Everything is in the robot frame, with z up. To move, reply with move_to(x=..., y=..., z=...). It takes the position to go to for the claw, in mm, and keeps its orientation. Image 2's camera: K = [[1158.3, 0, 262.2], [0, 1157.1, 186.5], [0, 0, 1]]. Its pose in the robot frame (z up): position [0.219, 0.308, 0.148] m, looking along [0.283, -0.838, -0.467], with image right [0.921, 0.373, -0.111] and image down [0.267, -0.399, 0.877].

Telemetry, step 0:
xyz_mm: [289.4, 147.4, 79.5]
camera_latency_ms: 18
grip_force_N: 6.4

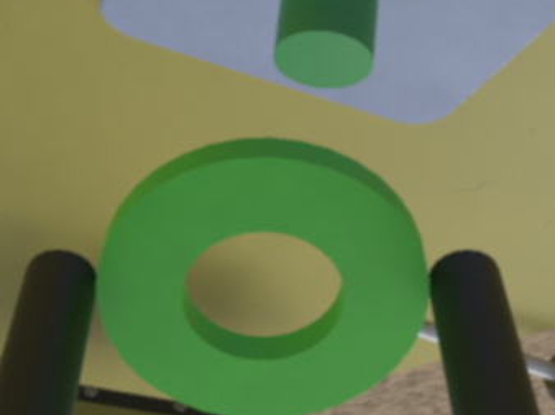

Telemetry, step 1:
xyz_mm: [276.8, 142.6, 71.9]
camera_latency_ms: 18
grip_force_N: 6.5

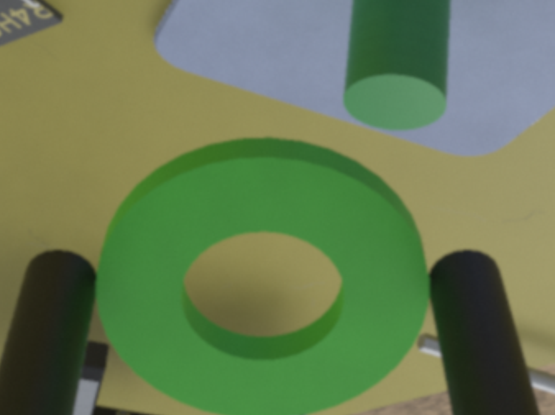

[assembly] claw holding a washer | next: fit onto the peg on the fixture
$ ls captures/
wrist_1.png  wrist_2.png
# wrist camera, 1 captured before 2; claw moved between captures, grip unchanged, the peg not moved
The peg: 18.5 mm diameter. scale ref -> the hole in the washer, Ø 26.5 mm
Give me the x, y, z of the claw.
[276.8, 142.6, 71.9]
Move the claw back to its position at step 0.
move_to(x=289.4, y=147.4, z=79.5)
